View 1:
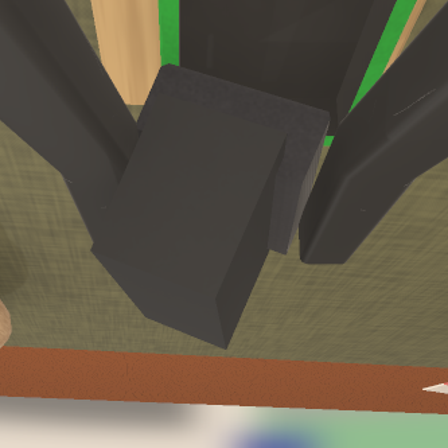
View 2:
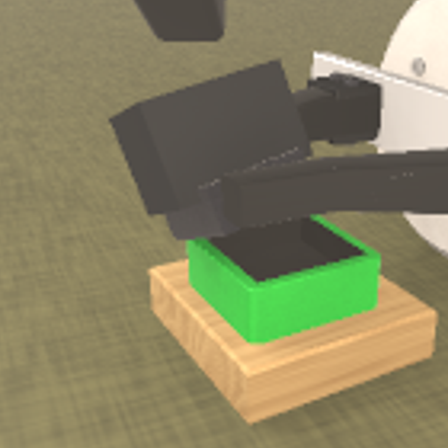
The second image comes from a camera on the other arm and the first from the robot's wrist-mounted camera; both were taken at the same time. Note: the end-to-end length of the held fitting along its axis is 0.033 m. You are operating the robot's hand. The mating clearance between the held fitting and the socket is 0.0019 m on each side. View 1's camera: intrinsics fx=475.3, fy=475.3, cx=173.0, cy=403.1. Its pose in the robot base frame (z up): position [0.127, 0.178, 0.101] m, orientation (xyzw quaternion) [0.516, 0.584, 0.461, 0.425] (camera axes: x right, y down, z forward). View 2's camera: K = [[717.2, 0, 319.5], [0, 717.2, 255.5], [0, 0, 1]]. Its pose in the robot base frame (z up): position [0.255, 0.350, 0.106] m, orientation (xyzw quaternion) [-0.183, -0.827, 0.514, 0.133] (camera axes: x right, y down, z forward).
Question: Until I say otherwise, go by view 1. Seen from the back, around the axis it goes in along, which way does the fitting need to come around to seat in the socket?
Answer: Clockwise
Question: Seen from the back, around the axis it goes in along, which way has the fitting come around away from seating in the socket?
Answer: Counterclockwise
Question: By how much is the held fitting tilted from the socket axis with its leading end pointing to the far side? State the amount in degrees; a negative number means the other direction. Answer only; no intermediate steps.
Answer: -7
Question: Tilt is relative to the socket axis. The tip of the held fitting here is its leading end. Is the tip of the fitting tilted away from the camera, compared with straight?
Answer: No
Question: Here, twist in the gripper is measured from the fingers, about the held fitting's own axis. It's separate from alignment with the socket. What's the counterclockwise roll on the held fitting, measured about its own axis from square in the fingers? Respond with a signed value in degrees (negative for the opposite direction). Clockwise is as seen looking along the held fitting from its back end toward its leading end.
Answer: 8
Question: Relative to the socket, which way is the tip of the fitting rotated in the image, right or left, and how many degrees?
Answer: Right, 24 degrees
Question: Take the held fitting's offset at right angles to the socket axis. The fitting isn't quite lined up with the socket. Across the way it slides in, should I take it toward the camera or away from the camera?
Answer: toward
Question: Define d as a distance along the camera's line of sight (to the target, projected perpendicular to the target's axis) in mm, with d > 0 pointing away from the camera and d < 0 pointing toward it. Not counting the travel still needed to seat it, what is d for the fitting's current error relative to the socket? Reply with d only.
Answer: 7.8
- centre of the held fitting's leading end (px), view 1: (246, 139)
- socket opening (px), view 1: (274, 62)
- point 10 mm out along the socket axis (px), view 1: (275, 114)
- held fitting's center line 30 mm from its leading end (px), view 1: (178, 294)
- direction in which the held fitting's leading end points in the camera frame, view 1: [0.40, -0.92, 0.01]
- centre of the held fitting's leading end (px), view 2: (245, 218)
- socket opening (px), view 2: (281, 243)
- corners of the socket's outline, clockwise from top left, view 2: (199, 233), (301, 211), (368, 253), (257, 283)
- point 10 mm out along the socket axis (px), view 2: (282, 206)
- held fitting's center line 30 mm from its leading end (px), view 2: (199, 100)
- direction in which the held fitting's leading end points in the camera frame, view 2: [0.33, 0.92, 0.20]
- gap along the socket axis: 0.72 cm
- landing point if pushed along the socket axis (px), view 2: (245, 245)
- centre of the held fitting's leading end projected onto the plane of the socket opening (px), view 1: (245, 105)
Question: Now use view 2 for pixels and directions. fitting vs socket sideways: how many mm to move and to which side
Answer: 9.1 mm, right
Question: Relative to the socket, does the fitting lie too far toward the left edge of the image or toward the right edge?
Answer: It lies too far toward the left edge.
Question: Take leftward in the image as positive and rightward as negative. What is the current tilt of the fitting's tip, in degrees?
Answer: -20°
